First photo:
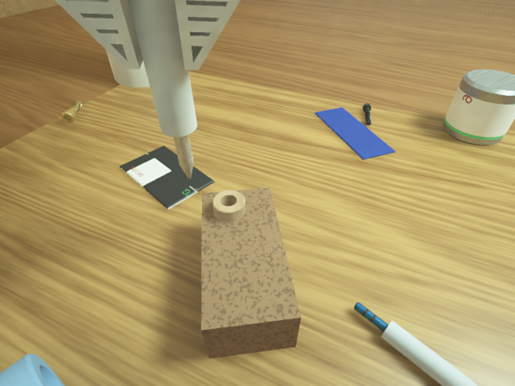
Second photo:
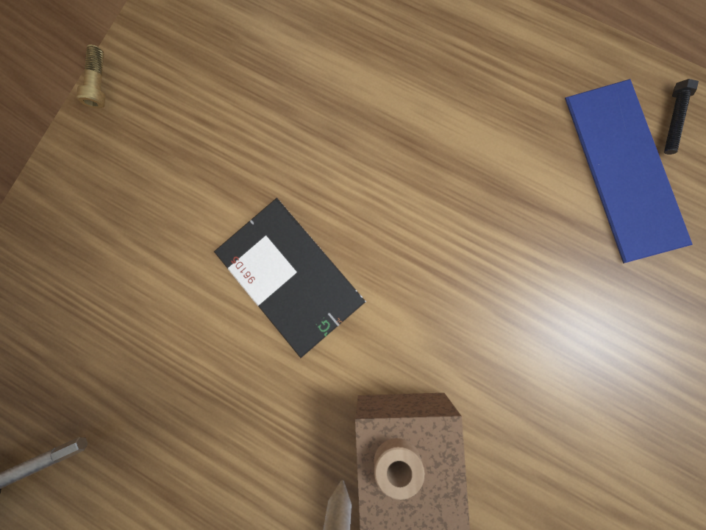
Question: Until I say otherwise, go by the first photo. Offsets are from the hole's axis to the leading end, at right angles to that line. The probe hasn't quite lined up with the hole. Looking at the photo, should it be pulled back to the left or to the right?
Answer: It should be pulled back to the right.
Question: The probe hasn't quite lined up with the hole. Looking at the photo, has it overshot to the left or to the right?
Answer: It has overshot to the left.
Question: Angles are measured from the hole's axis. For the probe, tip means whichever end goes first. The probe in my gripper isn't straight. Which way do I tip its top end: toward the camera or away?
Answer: Away from the camera.
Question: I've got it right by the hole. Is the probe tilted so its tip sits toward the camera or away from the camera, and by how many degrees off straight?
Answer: Tip away from the camera, 5°
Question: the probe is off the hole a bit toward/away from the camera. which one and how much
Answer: away, 5.3 mm
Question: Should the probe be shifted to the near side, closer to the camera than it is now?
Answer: Yes
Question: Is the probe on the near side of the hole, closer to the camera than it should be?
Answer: No
